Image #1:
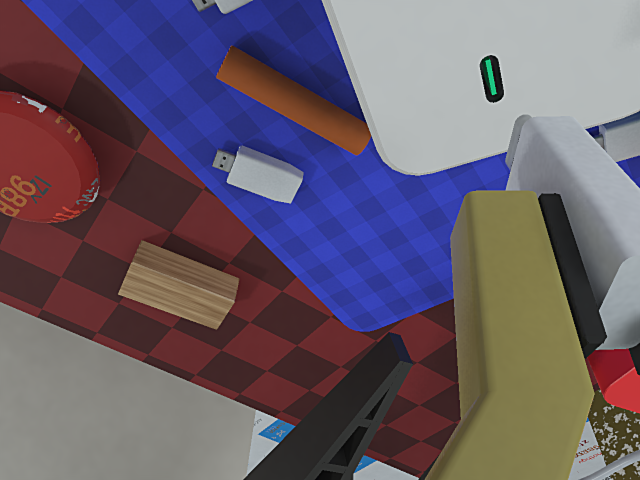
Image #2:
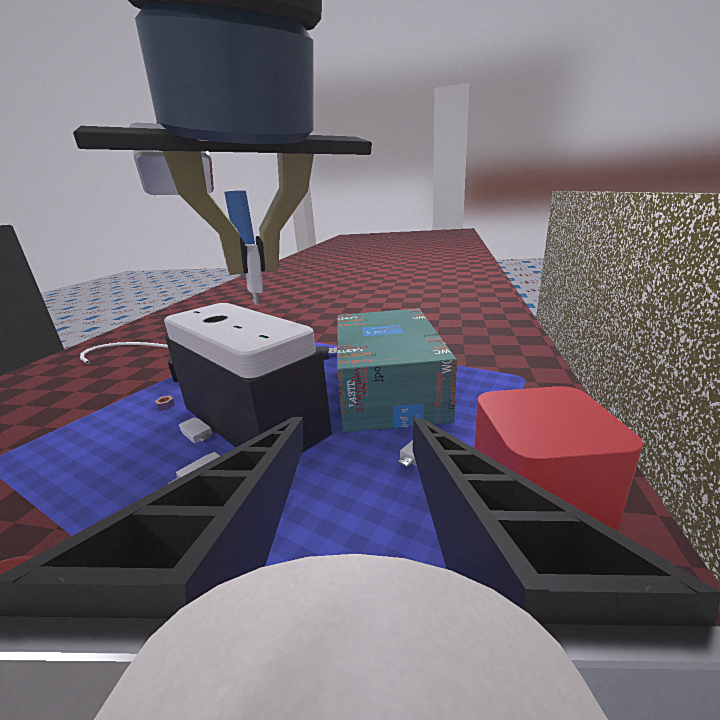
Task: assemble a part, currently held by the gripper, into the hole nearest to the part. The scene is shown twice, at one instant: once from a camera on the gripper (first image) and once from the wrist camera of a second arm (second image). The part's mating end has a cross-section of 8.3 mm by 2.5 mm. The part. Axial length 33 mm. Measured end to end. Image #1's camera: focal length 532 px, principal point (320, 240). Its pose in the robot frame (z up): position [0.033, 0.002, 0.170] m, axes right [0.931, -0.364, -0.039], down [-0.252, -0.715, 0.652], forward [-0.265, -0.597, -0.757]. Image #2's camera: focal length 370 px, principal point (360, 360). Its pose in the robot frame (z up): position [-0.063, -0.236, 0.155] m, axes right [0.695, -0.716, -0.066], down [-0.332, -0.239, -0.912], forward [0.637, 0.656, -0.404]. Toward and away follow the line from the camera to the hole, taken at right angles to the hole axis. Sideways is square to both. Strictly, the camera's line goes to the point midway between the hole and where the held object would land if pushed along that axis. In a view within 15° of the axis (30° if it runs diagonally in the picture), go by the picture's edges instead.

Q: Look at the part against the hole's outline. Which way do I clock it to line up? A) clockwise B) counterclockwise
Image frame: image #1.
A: B
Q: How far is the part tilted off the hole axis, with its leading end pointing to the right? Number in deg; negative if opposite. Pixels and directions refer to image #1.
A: -4.9
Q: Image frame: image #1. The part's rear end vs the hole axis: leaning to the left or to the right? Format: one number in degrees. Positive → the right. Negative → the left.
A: +4.9
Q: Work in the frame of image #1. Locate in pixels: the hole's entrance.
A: (492, 79)
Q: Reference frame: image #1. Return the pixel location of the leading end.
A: (517, 140)
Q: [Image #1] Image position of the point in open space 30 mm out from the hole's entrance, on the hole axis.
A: (539, 178)
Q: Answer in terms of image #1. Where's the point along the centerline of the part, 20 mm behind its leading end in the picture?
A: (576, 225)
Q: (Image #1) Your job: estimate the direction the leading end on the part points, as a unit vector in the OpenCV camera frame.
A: [-0.04, -0.63, 0.78]
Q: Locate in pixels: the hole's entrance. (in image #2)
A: (263, 336)
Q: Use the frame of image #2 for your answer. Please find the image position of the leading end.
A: (256, 303)
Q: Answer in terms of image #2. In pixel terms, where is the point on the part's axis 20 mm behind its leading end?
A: (252, 268)
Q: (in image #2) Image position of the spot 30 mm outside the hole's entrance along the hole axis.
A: (254, 287)
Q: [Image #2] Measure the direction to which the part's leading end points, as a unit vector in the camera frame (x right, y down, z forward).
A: [0.01, 0.94, 0.35]
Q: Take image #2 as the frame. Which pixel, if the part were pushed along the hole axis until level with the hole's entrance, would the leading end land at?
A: (262, 336)
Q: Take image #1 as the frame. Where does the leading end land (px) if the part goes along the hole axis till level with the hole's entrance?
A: (488, 78)
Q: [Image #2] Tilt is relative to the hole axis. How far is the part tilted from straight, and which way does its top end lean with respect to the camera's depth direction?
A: 2.5 degrees, top end away from the camera
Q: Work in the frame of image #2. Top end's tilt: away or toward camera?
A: away
